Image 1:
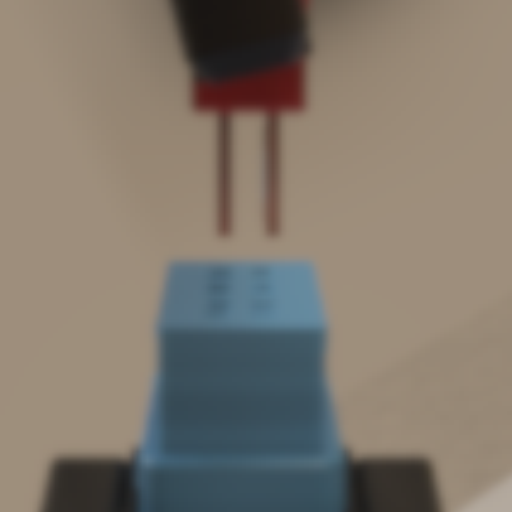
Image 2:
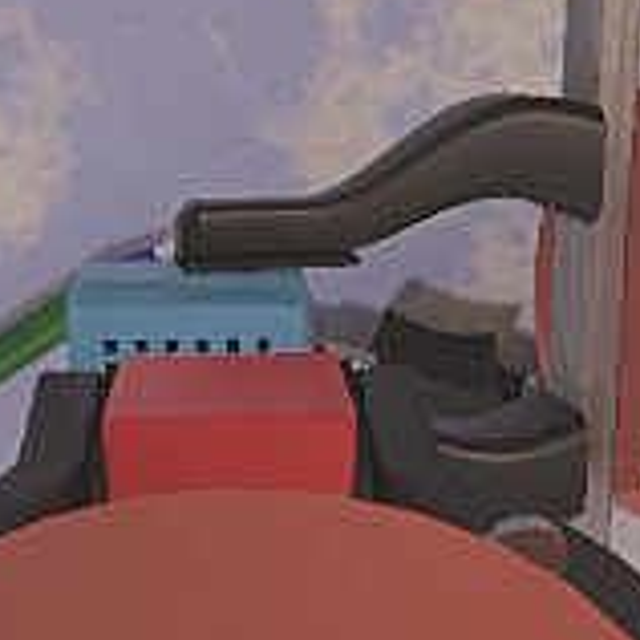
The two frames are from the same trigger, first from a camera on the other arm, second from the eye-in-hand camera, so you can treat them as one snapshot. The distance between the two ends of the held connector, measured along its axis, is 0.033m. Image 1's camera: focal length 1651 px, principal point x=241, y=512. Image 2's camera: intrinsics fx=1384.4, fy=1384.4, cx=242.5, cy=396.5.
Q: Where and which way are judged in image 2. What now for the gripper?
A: Shift the held connector 4.8 mm to the left and 0.6 mm toward the bottom of the picture. Then push it straight in.
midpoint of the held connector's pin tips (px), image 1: x=247, y=216
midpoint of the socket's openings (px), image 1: x=241, y=291
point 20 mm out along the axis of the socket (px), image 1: x=241, y=35
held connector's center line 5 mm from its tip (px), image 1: x=247, y=151
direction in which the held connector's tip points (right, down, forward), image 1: [0.00, 0.94, 0.33]
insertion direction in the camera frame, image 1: [0.00, 0.94, 0.33]
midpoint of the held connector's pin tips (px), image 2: x=228, y=370
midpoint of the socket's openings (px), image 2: x=187, y=361
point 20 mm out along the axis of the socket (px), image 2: x=182, y=407
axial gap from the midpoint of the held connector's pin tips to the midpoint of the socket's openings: 6.8 mm
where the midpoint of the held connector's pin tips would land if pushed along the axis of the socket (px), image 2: x=228, y=356
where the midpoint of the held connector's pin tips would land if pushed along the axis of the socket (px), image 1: x=247, y=303
